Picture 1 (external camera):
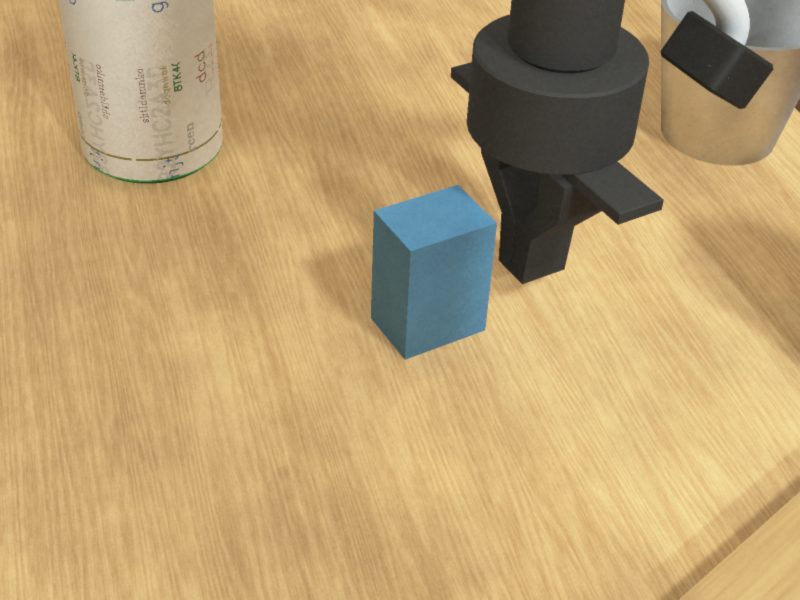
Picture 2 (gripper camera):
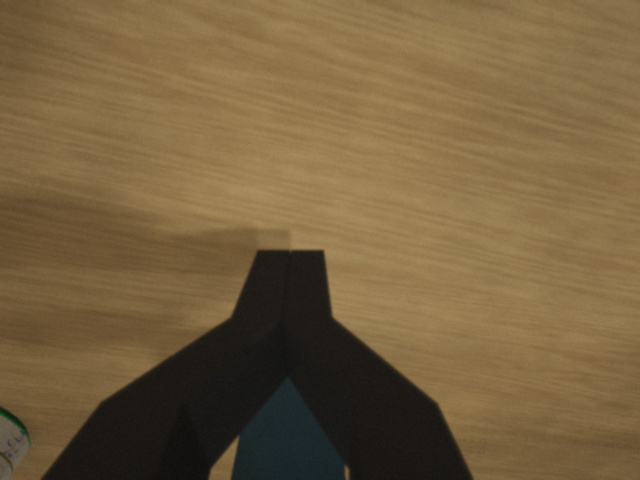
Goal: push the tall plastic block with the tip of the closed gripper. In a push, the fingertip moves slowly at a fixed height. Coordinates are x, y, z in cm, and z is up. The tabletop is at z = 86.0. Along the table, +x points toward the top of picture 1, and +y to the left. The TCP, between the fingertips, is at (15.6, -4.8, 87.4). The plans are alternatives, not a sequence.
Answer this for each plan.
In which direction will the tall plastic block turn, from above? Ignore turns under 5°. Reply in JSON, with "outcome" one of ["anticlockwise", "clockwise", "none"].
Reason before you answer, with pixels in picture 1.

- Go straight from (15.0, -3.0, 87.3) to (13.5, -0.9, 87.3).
Center of mass: (431, 272)
Path: (494, 273) to (448, 293)
The line of the push goes through the center of mass.
That leaves almost no lever to turn it.
Answer: {"outcome": "none"}

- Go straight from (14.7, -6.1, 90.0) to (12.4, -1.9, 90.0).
Center of mass: (431, 272)
Path: (567, 232) to (477, 263)
Looking along the push, its line passes 1.4 cm left of the center of mass.
Pushing on the left turns it clockwise.
Answer: {"outcome": "clockwise"}
